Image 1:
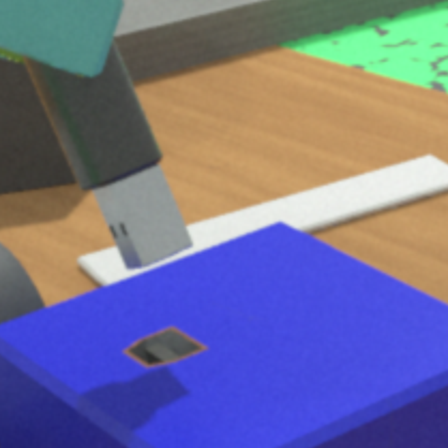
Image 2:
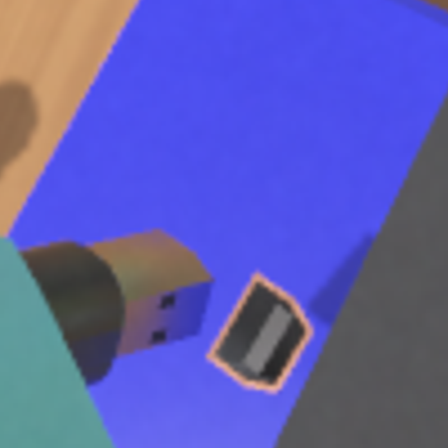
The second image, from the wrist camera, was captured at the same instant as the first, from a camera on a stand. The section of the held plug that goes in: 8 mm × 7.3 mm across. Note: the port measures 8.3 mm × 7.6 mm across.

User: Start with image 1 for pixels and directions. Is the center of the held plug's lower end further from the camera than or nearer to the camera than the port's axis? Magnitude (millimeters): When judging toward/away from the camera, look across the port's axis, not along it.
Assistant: Nearer, 1.4 mm
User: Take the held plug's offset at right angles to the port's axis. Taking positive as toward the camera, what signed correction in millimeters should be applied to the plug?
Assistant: -1.4 mm
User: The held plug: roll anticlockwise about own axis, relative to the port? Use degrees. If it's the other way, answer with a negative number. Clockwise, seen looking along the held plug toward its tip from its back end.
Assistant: -0.2
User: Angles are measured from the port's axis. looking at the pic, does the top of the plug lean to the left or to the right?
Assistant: left
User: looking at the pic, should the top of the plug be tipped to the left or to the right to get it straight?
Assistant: right
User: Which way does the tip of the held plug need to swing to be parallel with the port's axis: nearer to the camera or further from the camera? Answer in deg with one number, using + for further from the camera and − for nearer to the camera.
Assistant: 18.9
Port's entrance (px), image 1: (162, 348)
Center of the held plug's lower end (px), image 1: (158, 258)
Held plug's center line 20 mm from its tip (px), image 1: (99, 120)
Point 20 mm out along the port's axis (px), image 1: (142, 215)
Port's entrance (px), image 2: (262, 337)
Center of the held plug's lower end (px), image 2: (179, 286)
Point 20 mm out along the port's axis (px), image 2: (131, 293)
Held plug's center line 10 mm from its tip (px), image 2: (98, 307)
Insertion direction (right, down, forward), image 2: [0.70, 0.28, 0.66]
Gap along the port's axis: 14.1 mm
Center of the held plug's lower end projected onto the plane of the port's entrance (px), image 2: (269, 318)
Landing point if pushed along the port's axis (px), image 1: (173, 351)
